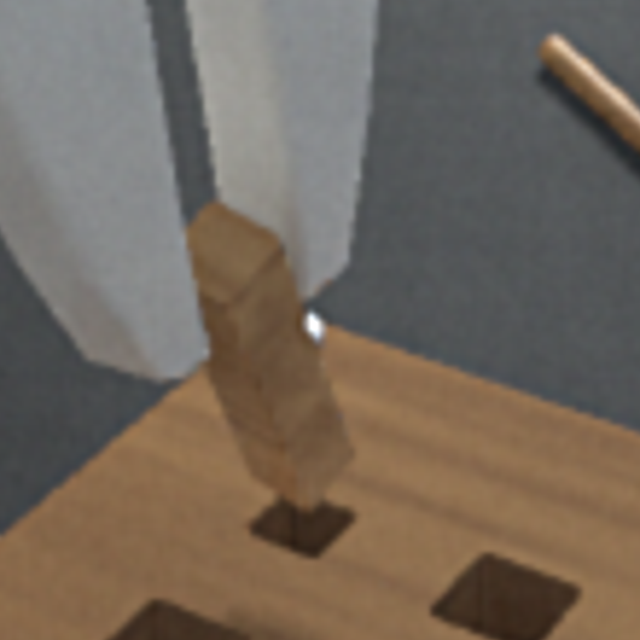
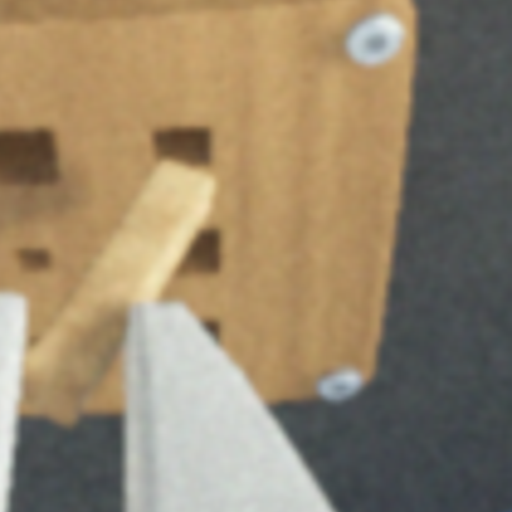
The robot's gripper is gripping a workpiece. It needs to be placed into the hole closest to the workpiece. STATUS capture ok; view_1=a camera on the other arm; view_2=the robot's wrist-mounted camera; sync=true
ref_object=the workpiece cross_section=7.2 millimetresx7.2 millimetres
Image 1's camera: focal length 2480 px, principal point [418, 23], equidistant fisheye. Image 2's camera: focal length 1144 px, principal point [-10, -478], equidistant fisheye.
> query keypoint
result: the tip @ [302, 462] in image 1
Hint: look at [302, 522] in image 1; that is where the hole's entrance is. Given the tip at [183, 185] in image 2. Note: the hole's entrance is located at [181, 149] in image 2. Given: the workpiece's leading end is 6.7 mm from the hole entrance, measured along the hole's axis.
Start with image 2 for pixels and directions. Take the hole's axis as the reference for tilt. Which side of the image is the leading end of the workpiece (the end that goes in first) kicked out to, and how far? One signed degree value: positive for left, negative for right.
-27°
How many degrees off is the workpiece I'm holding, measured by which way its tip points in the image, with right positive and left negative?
27°
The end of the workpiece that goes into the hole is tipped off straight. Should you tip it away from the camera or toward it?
away
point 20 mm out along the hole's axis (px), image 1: [303, 338]
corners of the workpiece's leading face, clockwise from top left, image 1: [295, 413], [359, 451], [309, 513], [245, 473]
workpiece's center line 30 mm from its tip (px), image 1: [231, 282]
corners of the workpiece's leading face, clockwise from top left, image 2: [159, 157], [214, 177], [207, 212], [154, 193]
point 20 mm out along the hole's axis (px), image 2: [188, 264]
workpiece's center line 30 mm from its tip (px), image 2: [64, 369]
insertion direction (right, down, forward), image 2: [0.10, -0.21, 0.97]
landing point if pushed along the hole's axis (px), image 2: [181, 149]
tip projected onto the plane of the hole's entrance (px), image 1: [302, 522]
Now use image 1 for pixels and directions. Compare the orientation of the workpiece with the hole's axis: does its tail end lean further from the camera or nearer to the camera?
nearer
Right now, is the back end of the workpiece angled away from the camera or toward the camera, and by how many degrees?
Toward the camera, 25 degrees
